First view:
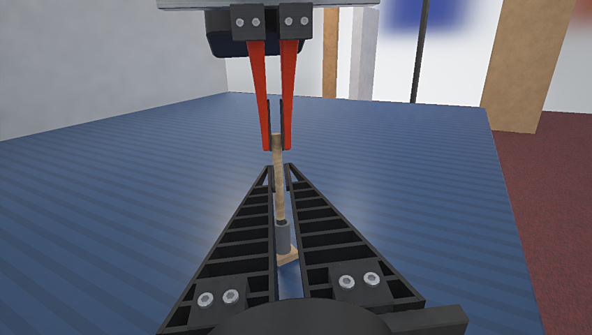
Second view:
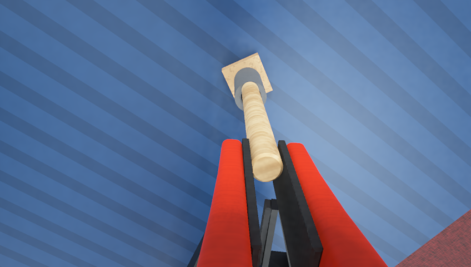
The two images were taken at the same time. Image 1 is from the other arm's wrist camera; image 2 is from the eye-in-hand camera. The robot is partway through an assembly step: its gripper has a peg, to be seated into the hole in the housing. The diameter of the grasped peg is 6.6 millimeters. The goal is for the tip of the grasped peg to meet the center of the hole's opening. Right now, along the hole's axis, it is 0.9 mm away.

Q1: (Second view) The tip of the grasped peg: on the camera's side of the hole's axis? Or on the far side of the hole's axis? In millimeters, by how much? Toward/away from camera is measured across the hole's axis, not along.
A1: 3.5 mm to the camera's side

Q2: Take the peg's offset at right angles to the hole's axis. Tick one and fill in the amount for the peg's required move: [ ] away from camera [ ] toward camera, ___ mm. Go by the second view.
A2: Away from camera, 3.5 mm

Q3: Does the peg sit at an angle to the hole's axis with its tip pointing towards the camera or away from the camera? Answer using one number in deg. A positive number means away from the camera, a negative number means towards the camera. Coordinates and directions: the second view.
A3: 3

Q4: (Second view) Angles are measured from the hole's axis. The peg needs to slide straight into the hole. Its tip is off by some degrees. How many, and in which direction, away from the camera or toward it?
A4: 3 degrees, away from the camera.
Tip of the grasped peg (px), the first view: [280, 218]
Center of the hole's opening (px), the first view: [281, 222]
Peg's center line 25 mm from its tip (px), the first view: [278, 187]
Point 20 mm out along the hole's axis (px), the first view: [280, 198]
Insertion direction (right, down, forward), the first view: [0.03, 0.92, 0.39]
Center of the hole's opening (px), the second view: [250, 97]
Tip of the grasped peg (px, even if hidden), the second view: [249, 89]
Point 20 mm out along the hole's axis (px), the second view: [253, 115]
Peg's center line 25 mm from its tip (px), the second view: [254, 108]
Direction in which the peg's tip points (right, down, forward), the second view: [-0.01, -0.37, 0.93]
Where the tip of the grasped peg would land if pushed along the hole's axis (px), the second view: [249, 89]
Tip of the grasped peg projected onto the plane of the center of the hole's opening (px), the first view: [280, 219]

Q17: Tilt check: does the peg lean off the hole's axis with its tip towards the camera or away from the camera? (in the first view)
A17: Towards
